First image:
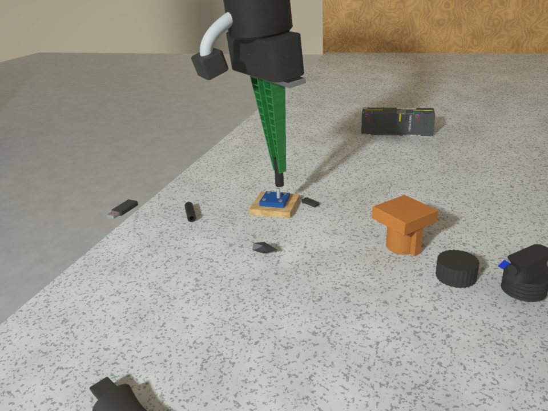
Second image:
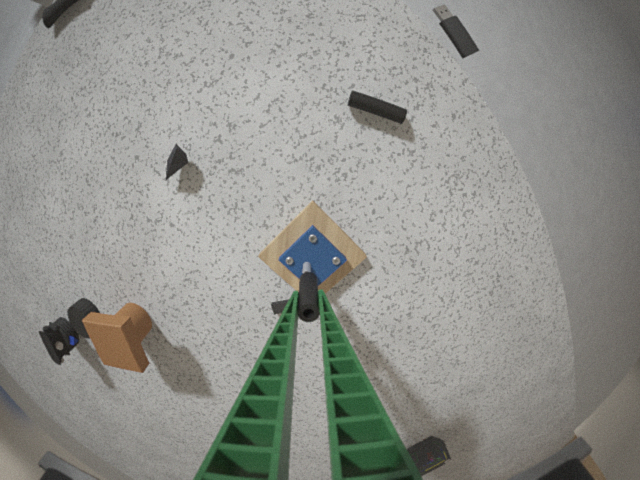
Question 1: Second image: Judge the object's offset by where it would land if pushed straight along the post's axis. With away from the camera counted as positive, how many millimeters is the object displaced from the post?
3 mm
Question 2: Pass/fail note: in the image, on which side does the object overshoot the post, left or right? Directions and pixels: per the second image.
Right
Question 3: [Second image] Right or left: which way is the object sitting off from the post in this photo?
right
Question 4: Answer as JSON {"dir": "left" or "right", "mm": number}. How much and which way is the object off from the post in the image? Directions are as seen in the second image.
{"dir": "right", "mm": 1}
